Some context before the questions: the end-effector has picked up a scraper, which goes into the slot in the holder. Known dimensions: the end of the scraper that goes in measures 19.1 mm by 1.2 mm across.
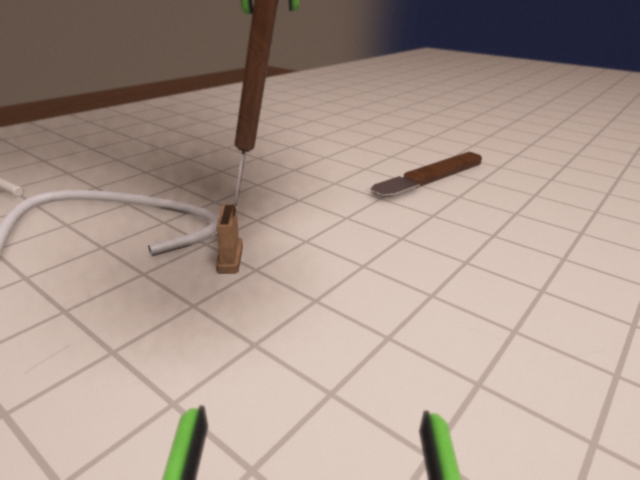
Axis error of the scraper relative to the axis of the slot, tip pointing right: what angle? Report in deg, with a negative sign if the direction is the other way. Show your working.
Tip at [234, 211]
50 mm back along its center line: [249, 113]
If it were straight, that would be at [227, 111]
The difference has a component of 21.4 px right
At about 2.25 px/mm, that's 21.4 / 2.25 = 9.5 mm
Its top leans asin(9.5 / 50) = 11° that way, so its tip points left
So: -11
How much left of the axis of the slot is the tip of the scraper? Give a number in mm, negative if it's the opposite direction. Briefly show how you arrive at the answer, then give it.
Tip at [234, 211], slot at [226, 214]
Gap along the axis ≈ 0.3 mm
Pushed straight in, it lands at [234, 211]
Its miss has a component of 8.3 px right
Scale that way ≈ 2.04 px/mm
Offset = 8.3 / 2.04 = 4.1 mm
So: -4.1
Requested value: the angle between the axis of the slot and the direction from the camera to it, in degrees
64
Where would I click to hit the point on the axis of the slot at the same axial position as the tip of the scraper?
[226, 213]
